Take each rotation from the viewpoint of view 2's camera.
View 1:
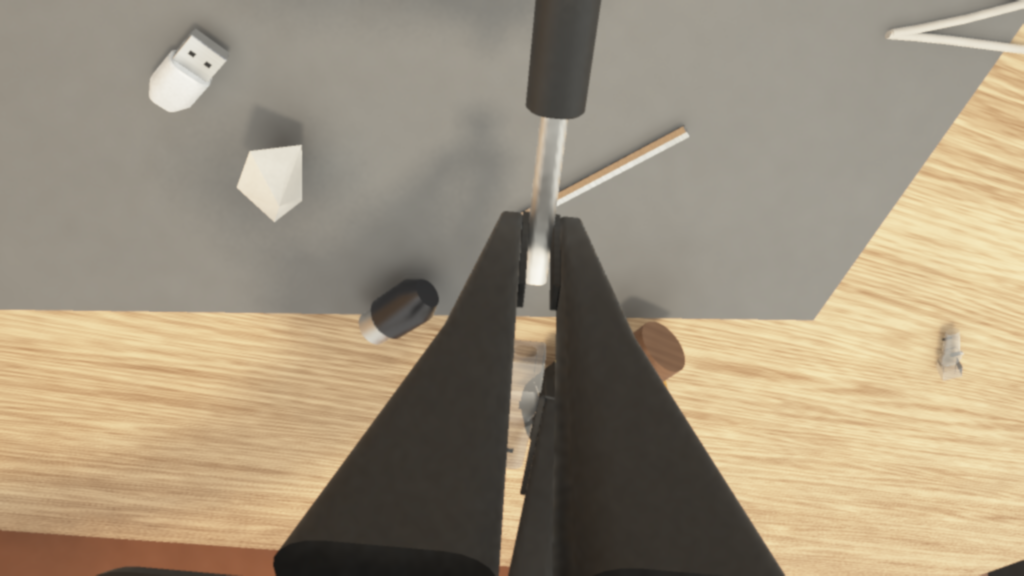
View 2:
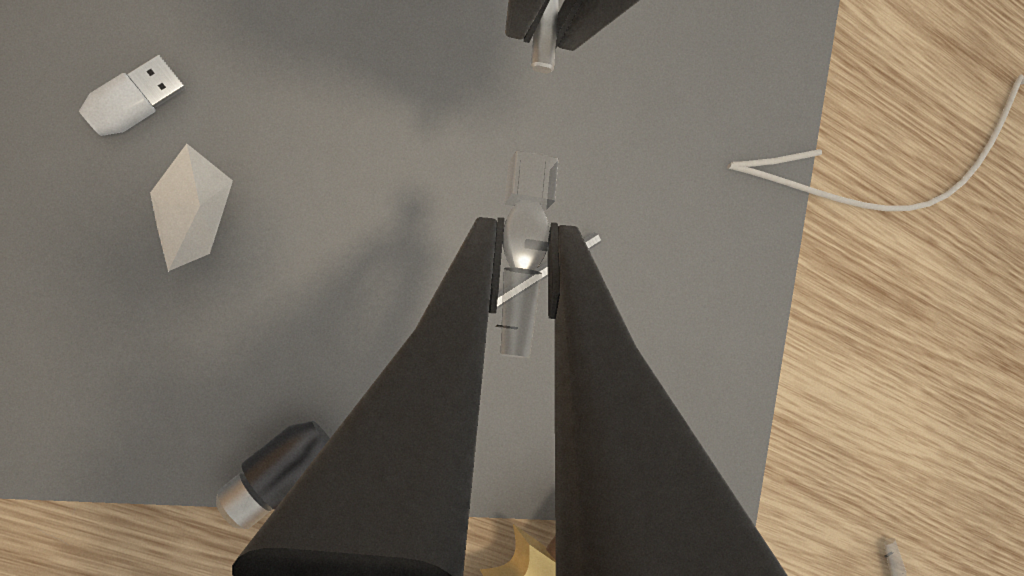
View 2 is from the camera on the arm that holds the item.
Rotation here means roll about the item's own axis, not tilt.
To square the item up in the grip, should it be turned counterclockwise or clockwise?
Counterclockwise

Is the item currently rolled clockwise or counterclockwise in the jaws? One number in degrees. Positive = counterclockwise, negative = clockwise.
-10
